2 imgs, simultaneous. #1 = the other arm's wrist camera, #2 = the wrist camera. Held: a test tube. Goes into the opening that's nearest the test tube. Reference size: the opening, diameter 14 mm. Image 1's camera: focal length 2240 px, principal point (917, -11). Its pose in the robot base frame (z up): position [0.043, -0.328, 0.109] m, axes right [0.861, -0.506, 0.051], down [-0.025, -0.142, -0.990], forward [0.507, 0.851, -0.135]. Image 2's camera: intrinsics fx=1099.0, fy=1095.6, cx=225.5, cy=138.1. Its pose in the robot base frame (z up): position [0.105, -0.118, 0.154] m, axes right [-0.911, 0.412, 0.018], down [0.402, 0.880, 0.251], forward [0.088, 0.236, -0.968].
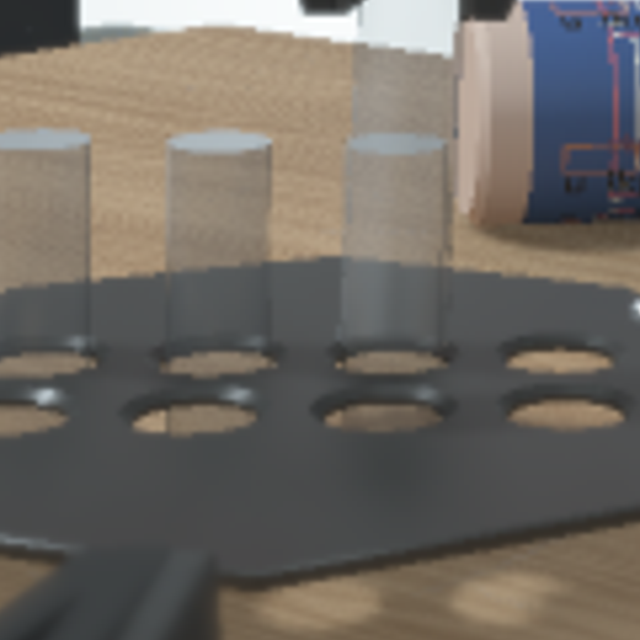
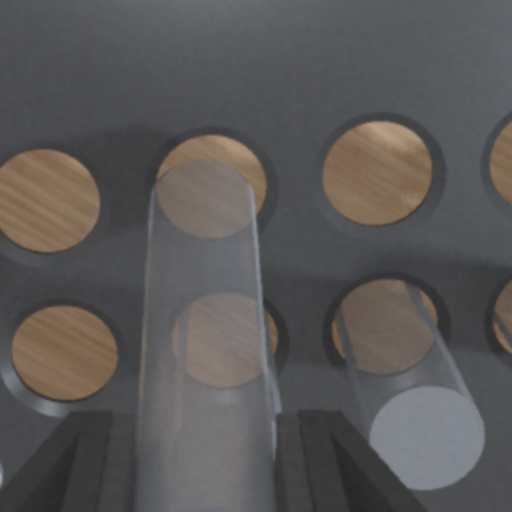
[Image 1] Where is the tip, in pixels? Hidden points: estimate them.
(393, 349)

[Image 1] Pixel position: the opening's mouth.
(384, 406)

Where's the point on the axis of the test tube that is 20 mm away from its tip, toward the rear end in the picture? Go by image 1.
(402, 177)

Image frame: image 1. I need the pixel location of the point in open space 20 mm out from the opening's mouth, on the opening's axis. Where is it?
(387, 240)

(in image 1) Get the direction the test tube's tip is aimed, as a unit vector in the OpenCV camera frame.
[-0.01, 0.98, -0.19]

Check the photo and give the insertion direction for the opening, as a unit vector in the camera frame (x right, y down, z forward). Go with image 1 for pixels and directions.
[-0.05, 0.99, 0.13]

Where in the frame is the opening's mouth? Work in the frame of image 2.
(211, 191)

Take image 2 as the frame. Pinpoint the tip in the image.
(202, 197)

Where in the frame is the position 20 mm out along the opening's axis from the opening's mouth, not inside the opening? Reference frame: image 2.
(212, 246)

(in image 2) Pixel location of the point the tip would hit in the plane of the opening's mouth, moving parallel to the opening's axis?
(202, 179)

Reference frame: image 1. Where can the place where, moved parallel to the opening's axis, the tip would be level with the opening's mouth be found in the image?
(392, 411)

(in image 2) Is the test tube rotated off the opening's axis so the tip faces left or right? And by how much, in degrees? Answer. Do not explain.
0 deg

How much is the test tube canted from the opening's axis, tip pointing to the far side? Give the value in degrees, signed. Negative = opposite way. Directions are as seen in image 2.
-19

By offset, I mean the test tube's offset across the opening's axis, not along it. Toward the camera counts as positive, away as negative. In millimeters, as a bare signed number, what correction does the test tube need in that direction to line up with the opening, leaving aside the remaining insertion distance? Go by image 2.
-2

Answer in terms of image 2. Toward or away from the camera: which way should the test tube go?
Away from the camera

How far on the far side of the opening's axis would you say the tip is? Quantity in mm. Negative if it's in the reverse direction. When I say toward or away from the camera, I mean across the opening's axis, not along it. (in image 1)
-2

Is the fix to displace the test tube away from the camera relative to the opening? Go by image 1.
Yes
